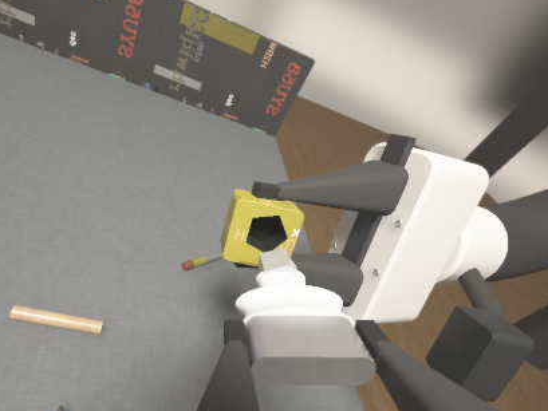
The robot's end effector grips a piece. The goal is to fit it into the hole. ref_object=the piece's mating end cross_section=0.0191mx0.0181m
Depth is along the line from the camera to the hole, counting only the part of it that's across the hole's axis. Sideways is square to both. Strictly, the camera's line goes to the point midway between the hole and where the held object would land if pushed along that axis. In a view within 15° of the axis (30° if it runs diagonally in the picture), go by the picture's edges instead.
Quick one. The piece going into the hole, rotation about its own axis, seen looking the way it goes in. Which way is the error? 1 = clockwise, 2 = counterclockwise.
2
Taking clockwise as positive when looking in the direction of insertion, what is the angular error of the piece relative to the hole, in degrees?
-12°
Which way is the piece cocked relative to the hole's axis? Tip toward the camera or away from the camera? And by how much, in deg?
3 degrees toward
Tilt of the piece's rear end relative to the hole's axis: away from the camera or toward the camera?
away
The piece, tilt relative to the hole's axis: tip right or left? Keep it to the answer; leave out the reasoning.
right
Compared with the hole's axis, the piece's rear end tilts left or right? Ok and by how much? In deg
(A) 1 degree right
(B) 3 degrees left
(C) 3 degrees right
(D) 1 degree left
B
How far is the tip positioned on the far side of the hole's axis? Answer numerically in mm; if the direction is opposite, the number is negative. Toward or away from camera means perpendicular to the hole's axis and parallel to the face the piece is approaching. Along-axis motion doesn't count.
11
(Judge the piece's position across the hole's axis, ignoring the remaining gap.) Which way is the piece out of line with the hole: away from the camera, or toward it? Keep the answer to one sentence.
It is out of line away from the camera.
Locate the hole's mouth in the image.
(266, 234)
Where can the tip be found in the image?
(274, 262)
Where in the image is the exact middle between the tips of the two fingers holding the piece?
(298, 328)
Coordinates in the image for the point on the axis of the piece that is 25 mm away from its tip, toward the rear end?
(283, 289)
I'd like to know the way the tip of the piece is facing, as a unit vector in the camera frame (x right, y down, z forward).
[0.01, -0.44, 0.90]
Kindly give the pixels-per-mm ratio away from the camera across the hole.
1.8
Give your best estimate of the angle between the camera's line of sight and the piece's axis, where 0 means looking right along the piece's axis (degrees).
30
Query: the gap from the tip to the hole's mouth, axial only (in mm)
12
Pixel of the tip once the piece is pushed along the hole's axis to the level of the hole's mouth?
(269, 252)
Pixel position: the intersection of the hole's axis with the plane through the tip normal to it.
(270, 242)
